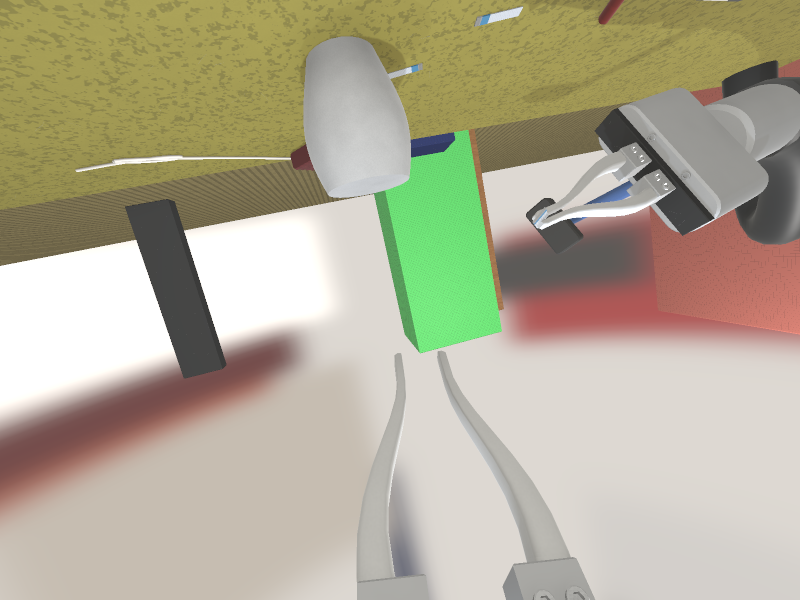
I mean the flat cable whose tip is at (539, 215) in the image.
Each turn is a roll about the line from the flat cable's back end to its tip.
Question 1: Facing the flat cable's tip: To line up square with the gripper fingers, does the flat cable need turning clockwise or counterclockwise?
Clockwise

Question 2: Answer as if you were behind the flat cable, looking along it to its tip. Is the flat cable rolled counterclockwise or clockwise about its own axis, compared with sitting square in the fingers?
Clockwise

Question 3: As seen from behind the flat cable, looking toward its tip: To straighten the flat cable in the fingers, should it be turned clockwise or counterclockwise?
Counterclockwise

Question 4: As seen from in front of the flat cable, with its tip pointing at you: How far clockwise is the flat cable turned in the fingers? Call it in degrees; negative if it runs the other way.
-17
